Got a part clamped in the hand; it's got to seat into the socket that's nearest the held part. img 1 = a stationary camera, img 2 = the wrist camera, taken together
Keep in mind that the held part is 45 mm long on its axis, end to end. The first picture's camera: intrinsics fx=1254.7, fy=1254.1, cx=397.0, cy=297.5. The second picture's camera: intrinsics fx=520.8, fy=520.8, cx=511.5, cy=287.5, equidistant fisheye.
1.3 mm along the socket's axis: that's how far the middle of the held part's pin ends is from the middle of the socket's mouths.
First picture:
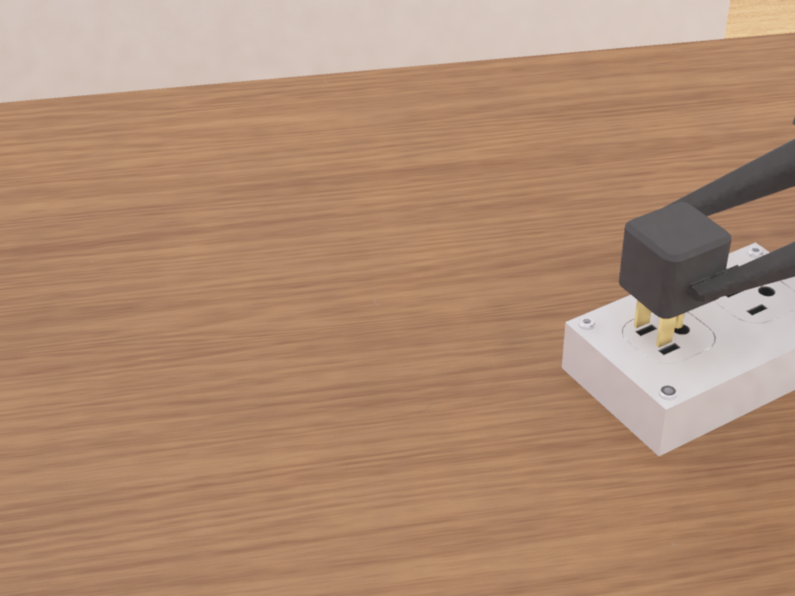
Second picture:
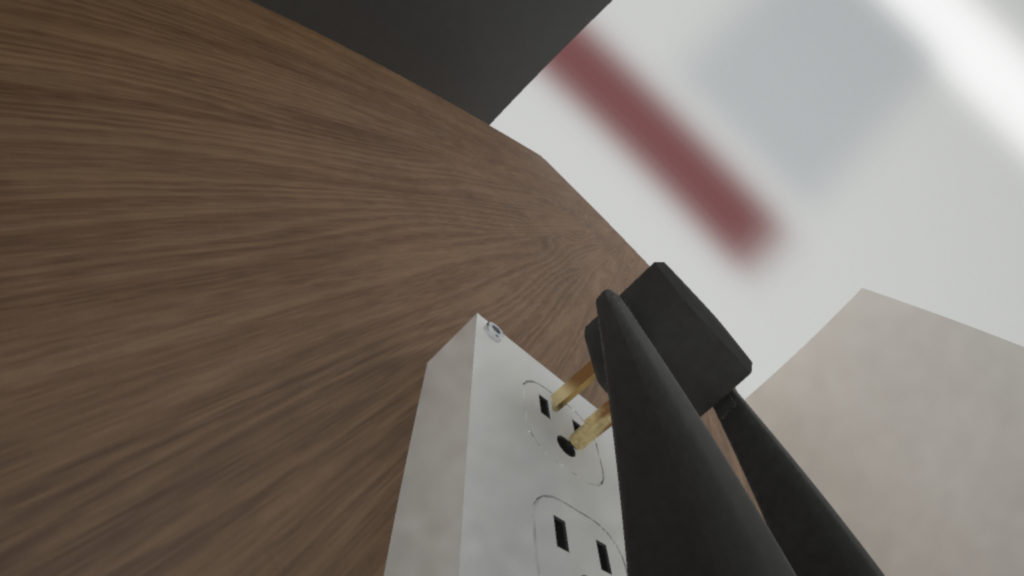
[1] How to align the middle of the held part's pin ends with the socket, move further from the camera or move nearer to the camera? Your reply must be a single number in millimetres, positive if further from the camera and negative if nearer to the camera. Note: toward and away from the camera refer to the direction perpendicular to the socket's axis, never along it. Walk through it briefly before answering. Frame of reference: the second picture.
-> The second picture: tip at x=571, y=429, socket at x=563, y=431
The first picture: tip at x=663, y=330, socket at x=668, y=334
Let g be the gap along the axis, d the offset away from the second picture's camera, and s the offset downward in the second picture
s ≈ 0.9 mm
In the second picture it looks 1.9 mm out along the axis: 0.93 g + 0.38 d = 1.9
In the first picture it looks -1.9 mm across the axis (right is positive): -0.98 d - 0.21 s = -1.9
Solving: g = 1.3 mm, d = 1.7 mm
Answer: -1.7
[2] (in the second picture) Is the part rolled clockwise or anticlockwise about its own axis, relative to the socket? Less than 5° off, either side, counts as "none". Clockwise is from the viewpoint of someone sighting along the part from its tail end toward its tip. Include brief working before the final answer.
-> Across its tip, its midline runs from x=552, y=414 to x=590, y=443
Matched to the socket, that would run from x=552, y=415 to x=590, y=443
So it's rolled about 1° clockwise
Answer: none
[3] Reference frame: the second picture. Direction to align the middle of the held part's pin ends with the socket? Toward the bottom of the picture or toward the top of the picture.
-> Up
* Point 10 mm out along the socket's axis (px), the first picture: x=671, y=313
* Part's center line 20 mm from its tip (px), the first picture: x=670, y=286
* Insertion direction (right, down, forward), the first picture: [0.02, 0.79, 0.61]
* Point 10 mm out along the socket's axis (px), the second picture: x=592, y=407
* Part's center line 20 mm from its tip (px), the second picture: x=630, y=380
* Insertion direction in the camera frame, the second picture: [-0.68, 0.68, 0.27]
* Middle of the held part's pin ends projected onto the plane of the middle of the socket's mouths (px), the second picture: x=568, y=432
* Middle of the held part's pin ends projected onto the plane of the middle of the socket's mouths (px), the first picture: x=663, y=333
